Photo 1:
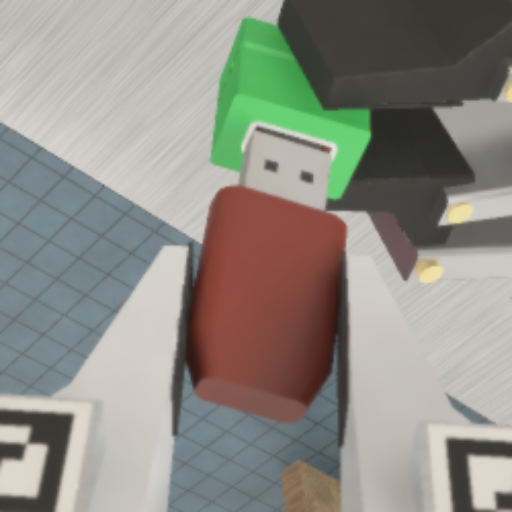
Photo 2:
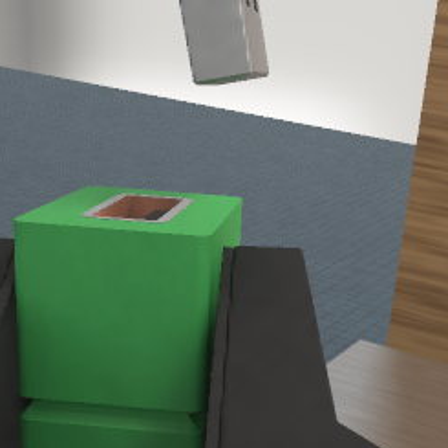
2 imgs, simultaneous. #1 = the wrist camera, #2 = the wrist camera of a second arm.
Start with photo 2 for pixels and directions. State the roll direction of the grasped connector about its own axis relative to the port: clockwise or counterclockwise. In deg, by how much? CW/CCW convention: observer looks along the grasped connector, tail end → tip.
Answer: 1° clockwise

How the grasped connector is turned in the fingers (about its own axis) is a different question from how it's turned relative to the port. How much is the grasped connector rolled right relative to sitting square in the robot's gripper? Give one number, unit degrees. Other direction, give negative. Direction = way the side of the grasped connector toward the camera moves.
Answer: -17

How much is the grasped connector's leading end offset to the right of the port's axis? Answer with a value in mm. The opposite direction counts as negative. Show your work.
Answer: Tip at (234, 80), port at (141, 207)
Gap along the axis ≈ 9.9 mm
Pushed straight in, it lands at (228, 210)
Its miss has a component of 87.0 px right
Scale that way ≈ 12.38 px/mm
Offset = 87.0 / 12.38 = 7.0 mm
So: 7.0

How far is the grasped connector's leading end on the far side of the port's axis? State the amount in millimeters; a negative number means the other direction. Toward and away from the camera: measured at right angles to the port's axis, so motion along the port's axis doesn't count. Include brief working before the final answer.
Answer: Photo 2: tip at (234, 80), port at (141, 207)
Photo 1: tip at (288, 150), port at (289, 148)
Let g be the gap along the axis, d the offset away from photo 2's camera, and s the offset to the right in photo 2
s ≈ 7.0 mm
In photo 2 it looks 10.0 mm out along the axis: 0.99 g + 0.14 d - 0.01 s = 10.0
In photo 1 it looks -0.1 mm across the axis (right is positive): -0.99 d + 0.15 s = -0.1
Solving: g = 10.0 mm, d = 1.2 mm
So: 1.2

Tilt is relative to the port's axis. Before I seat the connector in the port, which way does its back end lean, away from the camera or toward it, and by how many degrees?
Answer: Away from the camera, by 3 degrees.

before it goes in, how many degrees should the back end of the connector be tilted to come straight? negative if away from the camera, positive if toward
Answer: +3°

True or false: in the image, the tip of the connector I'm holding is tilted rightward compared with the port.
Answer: True

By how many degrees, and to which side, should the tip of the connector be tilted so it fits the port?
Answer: 13° to the left
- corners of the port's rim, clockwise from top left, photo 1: (255, 125), (332, 147), (321, 171), (245, 149)
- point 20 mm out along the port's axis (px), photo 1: (285, 233)
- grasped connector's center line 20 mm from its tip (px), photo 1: (271, 262)
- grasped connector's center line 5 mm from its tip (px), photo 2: (223, 11)
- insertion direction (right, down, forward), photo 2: [-0.06, 0.93, 0.36]
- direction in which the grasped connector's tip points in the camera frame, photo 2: [0.16, 0.93, 0.33]
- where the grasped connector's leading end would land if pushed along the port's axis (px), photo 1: (289, 110)

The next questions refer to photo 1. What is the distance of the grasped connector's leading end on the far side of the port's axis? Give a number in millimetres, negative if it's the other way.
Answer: -7.1

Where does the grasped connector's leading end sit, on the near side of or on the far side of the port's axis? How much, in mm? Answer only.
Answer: 7.1 mm to the near side
